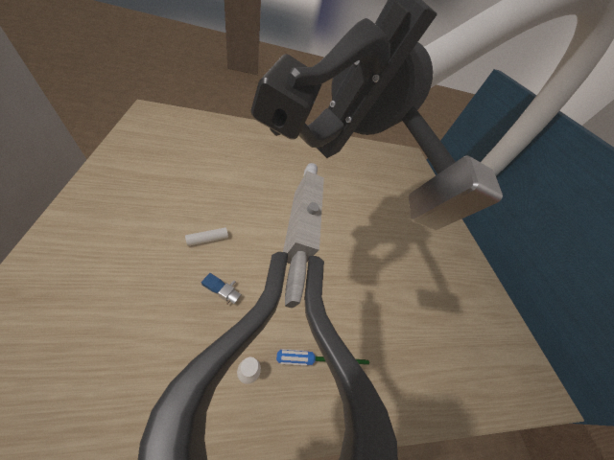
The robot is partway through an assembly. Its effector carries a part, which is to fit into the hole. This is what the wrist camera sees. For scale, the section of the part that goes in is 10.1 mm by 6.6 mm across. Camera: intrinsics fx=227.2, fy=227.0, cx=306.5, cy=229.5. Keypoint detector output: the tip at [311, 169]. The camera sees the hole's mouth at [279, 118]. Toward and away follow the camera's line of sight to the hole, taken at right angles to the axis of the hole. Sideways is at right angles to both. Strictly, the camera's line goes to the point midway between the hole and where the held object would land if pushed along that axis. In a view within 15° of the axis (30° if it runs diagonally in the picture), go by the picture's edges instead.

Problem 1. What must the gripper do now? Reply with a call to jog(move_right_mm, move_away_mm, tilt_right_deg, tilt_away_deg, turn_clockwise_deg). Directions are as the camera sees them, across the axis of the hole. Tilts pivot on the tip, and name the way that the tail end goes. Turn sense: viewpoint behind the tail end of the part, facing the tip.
jog(-26.9, -18.9, -6, -1, 2)
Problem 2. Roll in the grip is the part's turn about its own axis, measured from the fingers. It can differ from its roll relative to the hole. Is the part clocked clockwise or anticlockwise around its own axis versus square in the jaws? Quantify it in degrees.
20° clockwise
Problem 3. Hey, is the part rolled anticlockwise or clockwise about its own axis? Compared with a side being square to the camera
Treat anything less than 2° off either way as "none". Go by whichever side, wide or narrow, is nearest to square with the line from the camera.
Clockwise
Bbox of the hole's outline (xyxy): [272, 108, 287, 127]
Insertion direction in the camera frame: [0.20, -0.76, 0.62]
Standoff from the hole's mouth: 2 mm
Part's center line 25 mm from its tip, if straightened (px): [302, 197]
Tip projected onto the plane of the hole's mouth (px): [311, 167]
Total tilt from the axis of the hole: 7°
